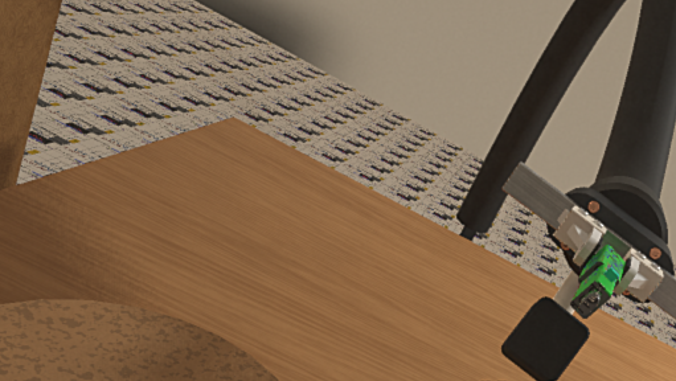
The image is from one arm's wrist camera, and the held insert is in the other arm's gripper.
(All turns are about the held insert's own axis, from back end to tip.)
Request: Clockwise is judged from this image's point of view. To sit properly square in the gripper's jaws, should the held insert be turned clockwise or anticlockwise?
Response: anticlockwise
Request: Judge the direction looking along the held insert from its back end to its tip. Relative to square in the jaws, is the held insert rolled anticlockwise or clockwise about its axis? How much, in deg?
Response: anticlockwise, 11°
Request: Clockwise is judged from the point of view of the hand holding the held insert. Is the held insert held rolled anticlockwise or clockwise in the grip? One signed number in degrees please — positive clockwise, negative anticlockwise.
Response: -11
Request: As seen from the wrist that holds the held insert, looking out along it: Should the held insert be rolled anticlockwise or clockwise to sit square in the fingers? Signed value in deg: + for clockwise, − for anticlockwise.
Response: +11
